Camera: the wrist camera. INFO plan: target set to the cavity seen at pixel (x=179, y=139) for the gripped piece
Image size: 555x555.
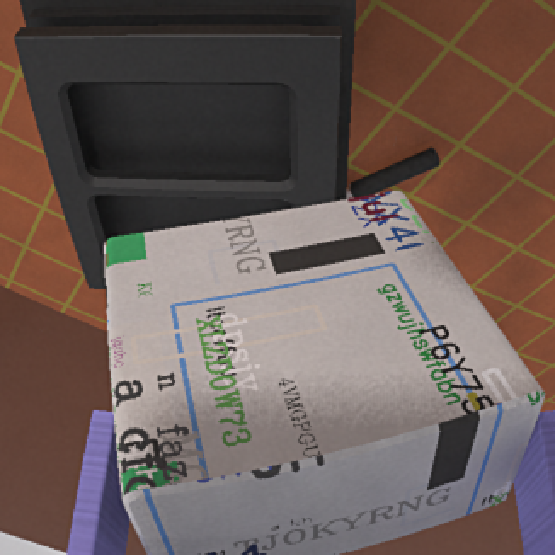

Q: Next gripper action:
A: Tilt the gripped piece's rear end 14° to the left and 12° further from the camera, pivoting on its leading end. Move the gripped piece 24 mm to the left and 13 mm further from the camera. Then push it straight in.
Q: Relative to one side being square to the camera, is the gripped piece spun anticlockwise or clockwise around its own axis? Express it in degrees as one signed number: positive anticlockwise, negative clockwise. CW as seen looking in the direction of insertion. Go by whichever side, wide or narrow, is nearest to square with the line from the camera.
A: -11
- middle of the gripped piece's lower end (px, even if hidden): (262, 275)
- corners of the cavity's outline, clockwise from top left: (62, 88), (289, 89), (290, 186), (86, 181)
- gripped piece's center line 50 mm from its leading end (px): (338, 484)
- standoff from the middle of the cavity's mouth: 53 mm
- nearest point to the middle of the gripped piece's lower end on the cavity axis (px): (141, 295)
